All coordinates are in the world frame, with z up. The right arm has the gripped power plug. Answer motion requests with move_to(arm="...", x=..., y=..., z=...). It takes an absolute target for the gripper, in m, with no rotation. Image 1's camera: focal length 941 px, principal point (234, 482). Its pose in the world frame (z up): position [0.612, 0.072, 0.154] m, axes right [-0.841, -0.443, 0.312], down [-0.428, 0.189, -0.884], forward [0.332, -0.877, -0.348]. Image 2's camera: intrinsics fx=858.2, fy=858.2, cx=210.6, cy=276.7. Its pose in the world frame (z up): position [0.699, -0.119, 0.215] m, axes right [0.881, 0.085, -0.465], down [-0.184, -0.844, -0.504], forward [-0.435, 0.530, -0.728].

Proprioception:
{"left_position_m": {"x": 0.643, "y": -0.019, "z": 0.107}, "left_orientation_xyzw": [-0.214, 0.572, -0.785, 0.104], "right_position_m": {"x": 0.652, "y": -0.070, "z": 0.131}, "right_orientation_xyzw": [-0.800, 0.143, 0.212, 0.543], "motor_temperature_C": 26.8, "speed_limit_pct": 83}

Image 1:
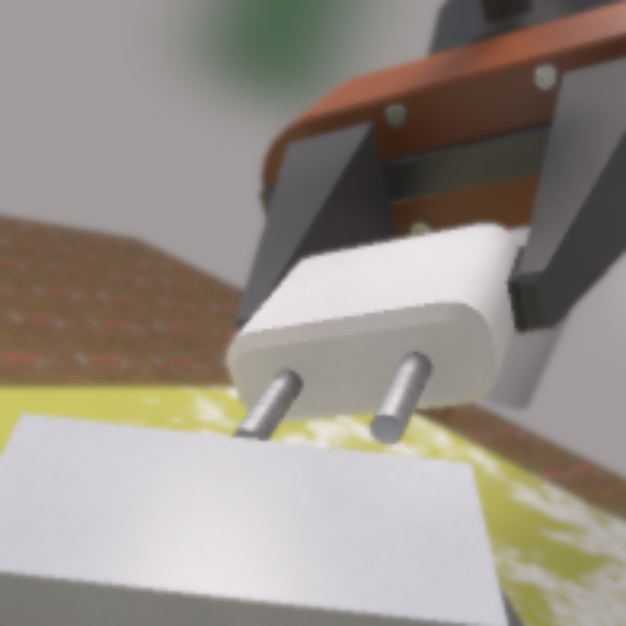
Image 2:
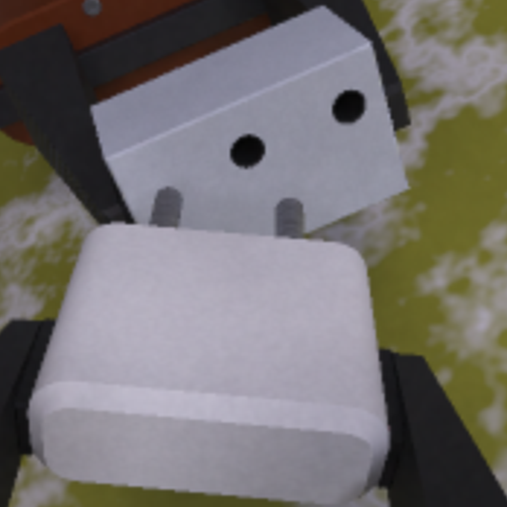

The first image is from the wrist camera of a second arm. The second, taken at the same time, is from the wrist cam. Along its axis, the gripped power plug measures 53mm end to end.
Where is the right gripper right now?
{"x": 0.652, "y": -0.070, "z": 0.131}

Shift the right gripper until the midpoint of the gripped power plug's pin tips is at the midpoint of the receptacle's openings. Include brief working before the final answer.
Now at {"x": 0.652, "y": -0.070, "z": 0.131}
Move by {"x": 0.008, "y": 0.019, "z": -0.008}
x: 0.652 + 0.008 = 0.660
y: -0.070 + 0.019 = -0.051
z: 0.131 - 0.008 = 0.123
Answer: move_to(arm="right", x=0.660, y=-0.051, z=0.123)

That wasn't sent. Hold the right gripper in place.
move_to(arm="right", x=0.652, y=-0.070, z=0.131)
